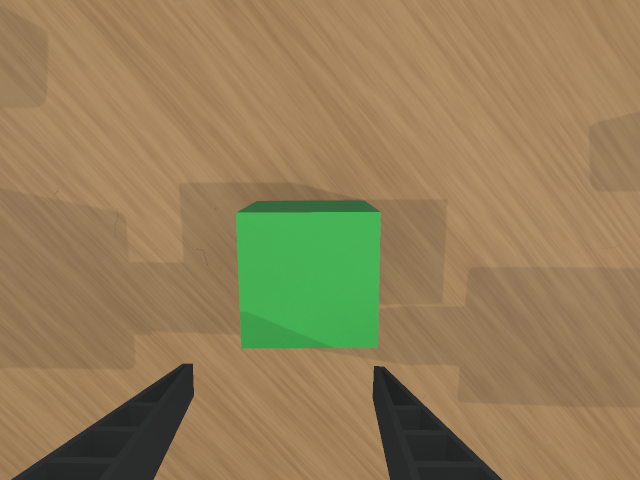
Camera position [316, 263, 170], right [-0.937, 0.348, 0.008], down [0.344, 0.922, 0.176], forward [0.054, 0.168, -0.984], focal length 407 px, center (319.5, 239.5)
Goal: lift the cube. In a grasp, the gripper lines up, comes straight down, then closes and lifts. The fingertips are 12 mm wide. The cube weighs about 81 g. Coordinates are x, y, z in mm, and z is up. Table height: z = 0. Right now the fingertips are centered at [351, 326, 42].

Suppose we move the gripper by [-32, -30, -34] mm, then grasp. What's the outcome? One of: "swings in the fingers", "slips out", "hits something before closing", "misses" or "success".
hits something before closing

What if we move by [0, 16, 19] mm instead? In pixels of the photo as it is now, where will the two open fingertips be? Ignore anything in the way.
[196, 460] and [399, 462]
